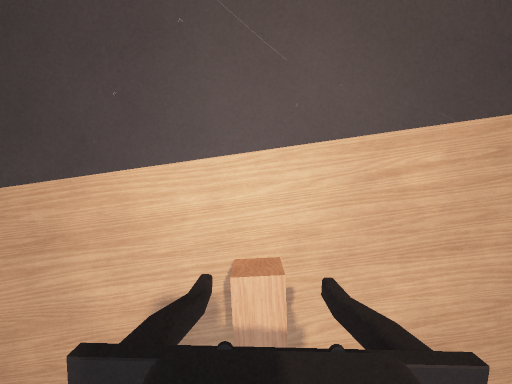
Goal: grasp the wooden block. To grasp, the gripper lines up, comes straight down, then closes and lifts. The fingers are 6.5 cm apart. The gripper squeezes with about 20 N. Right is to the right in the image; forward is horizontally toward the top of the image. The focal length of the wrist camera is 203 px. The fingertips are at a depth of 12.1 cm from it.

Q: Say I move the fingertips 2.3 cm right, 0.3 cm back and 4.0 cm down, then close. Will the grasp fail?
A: Yes.
